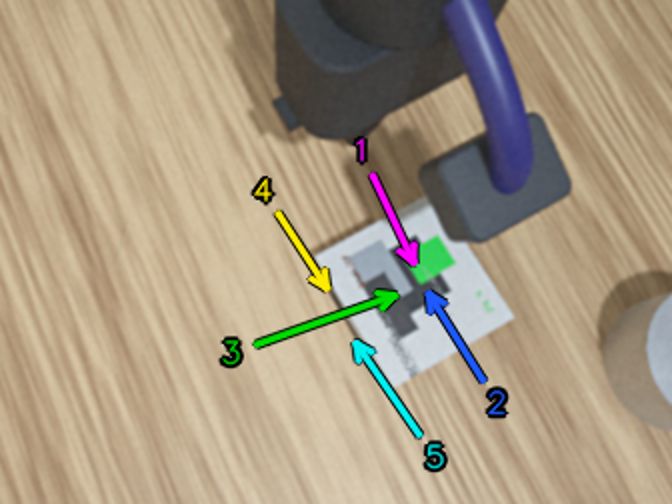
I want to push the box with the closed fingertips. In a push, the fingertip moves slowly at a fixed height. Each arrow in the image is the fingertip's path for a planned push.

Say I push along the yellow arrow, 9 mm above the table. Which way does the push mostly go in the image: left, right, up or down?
down

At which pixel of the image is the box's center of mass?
(409, 291)

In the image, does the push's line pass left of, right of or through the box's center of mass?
Left of it

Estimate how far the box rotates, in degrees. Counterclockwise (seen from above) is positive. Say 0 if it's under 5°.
13
